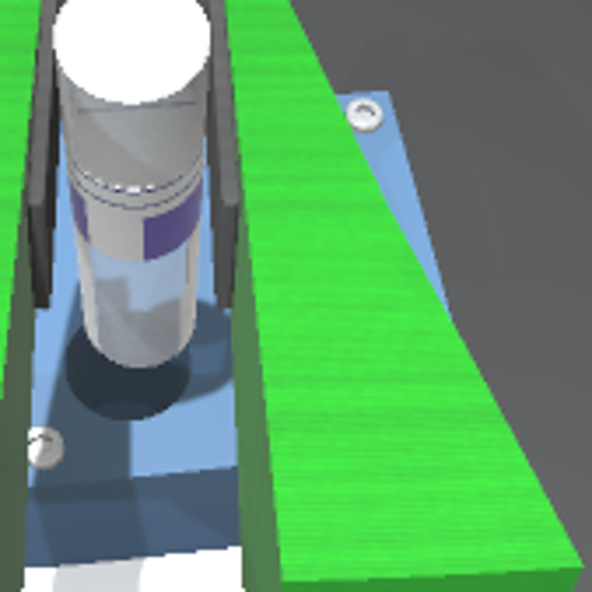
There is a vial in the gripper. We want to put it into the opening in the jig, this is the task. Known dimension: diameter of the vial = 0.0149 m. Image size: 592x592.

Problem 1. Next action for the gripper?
Swing the vial's back end 7° away from the camera, pivoting on its bottom. Shift the vial 1.4 mm left and 2.5 mm away from the camera. Then slide it straight in.
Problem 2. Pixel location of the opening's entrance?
[127, 364]
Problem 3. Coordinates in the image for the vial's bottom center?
[139, 319]
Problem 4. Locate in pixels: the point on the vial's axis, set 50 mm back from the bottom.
[134, 133]
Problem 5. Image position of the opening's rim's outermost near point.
[125, 420]
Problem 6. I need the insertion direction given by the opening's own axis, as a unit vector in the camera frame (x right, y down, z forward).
[-0.02, 0.66, 0.75]
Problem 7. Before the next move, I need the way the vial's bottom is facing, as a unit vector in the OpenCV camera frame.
[0.02, 0.57, 0.82]
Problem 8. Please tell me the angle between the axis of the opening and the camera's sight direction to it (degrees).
28°
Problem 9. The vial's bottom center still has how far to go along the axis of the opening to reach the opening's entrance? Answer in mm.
17.8 mm
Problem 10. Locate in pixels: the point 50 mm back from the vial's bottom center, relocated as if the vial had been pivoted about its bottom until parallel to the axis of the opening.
[150, 87]
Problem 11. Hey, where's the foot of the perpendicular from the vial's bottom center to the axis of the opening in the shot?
[130, 302]
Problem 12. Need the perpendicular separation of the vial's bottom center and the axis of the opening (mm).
2.8 mm
